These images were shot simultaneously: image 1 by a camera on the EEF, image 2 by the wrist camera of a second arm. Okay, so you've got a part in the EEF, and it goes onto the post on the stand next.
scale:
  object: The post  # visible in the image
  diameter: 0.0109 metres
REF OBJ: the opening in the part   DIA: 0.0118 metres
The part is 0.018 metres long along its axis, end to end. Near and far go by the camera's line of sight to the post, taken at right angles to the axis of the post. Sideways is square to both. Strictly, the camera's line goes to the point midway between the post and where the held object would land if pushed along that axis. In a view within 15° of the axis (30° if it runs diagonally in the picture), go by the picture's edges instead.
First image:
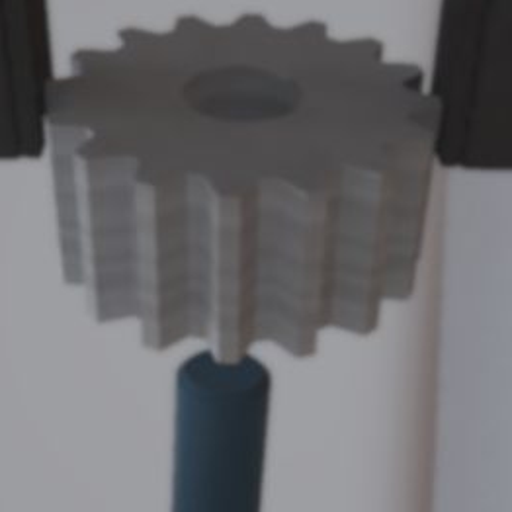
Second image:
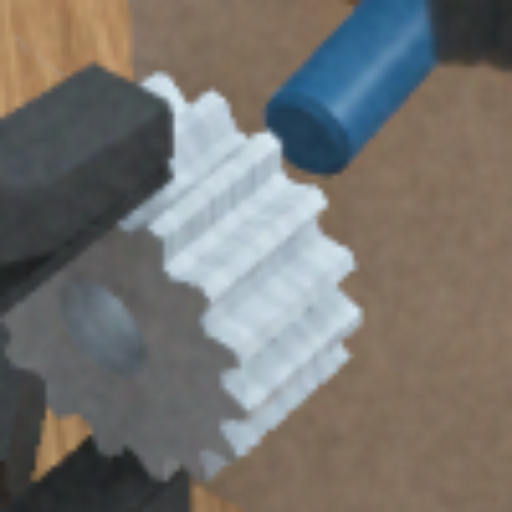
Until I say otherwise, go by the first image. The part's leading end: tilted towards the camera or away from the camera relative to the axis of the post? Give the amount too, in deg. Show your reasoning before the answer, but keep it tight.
Leading end at (239, 246)
10 mm back along its center line: (241, 163)
If it were straight, that would be at (245, 158)
The difference has a component of 4.5 px towards the camera
At about 4.06 px/mm, that's 4.5 / 4.06 = 1.1 mm
Its back end leans asin(1.1 / 10) = 6° that way, so its leading end points away from the camera
So: 6° away
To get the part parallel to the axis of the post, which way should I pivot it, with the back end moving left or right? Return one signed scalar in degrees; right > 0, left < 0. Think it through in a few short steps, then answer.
Leading end at (239, 246)
10 mm back along its center line: (241, 163)
If it were straight, that would be at (245, 158)
The difference has a component of 3.7 px left
At about 9.99 px/mm, that's 3.7 / 9.99 = 0.4 mm
Its back end leans asin(0.4 / 10) = 2° that way, so its leading end points right
So: +2
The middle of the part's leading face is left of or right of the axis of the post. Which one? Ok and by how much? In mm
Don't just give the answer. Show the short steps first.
Leading end at (239, 246), post at (224, 369)
Gap along the axis ≈ 16.0 mm
Pushed straight on, it lands at (232, 372)
Its miss has a component of 7.9 px right
Scale that way ≈ 8.89 px/mm
Offset = 7.9 / 8.89 = 0.9 mm
So: 0.9 mm right
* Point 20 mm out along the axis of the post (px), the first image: (233, 210)
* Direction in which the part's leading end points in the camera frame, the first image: [-0.03, 0.80, 0.60]
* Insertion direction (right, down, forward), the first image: [-0.07, 0.86, 0.51]
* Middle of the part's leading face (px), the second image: (215, 234)
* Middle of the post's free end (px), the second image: (302, 139)
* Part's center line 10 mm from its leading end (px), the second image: (152, 286)
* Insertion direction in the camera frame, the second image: [0.55, -0.63, 0.55]
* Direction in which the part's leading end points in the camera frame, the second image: [0.64, -0.55, 0.53]
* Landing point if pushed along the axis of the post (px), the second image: (298, 144)
